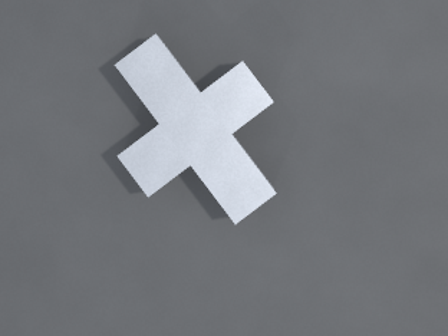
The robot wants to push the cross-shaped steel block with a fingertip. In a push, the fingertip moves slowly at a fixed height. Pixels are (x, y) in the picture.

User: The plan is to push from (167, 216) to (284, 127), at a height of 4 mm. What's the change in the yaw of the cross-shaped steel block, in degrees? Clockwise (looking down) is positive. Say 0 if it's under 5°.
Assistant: -48

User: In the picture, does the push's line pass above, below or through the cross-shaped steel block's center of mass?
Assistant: Below it
